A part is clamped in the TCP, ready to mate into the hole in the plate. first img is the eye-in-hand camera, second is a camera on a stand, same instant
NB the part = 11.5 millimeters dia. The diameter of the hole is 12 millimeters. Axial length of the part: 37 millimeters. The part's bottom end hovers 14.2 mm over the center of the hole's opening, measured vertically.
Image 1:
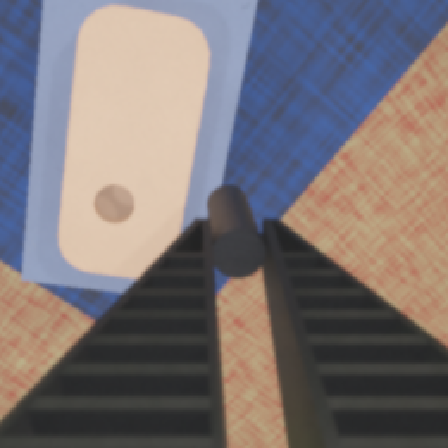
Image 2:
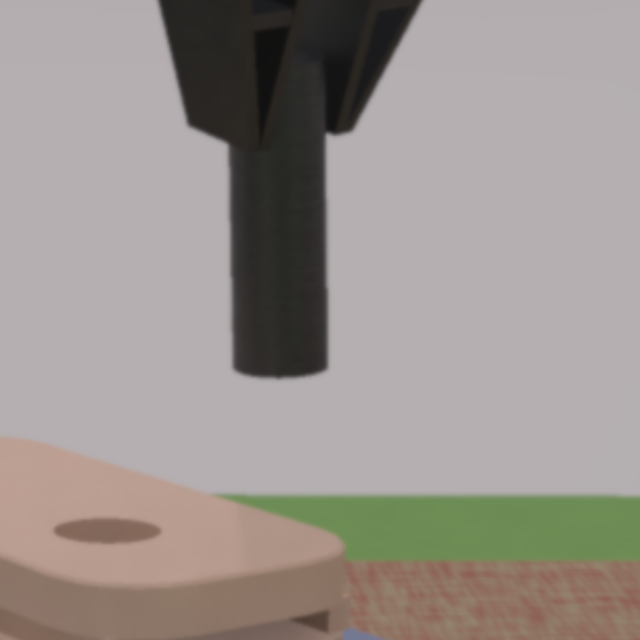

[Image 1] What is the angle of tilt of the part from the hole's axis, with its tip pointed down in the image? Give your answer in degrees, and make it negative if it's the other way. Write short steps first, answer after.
Tip at x=227, y=204
30 mm back along its center line: x=236, y=242
If it were straight, that would be at x=246, y=239
The difference has a component of 2.9 px down in the image
At about 4.24 px/mm, that's 2.9 / 4.24 = 0.7 mm
Its back end leans asin(0.7 / 30) = 1° that way, so its tip points up in the image
=> -1
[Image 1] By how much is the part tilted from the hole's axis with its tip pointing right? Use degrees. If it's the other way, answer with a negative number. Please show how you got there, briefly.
Tip at x=227, y=204
30 mm back along its center line: x=236, y=242
If it were straight, that would be at x=246, y=239
The difference has a component of 10.3 px left
At about 4.44 px/mm, that's 10.3 / 4.44 = 2.3 mm
Its back end leans asin(2.3 / 30) = 4° that way, so its tip points right
=> 4
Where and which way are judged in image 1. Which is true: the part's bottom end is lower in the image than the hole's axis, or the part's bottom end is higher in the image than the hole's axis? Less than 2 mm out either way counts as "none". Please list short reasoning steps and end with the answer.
Tip at x=227, y=204, hole at x=114, y=204
Gap along the axis ≈ 14.2 mm
Pushed straight in, it lands at x=221, y=192
Its miss has a component of 10.0 px up in the image
Scale that way ≈ 3.27 px/mm
Offset = 10.0 / 3.27 = 3.1 mm
=> Higher
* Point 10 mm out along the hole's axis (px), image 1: x=112, y=213
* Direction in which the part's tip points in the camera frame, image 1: [0.00, -0.36, 0.93]
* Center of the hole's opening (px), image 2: x=107, y=530
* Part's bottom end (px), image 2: x=280, y=366
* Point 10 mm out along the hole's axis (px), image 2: x=108, y=441
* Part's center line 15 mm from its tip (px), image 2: x=278, y=243
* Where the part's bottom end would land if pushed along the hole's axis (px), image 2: x=278, y=483
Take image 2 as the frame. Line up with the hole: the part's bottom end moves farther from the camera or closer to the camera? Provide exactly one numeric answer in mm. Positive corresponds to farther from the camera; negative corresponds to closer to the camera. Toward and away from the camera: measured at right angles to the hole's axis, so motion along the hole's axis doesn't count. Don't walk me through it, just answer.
-25.3
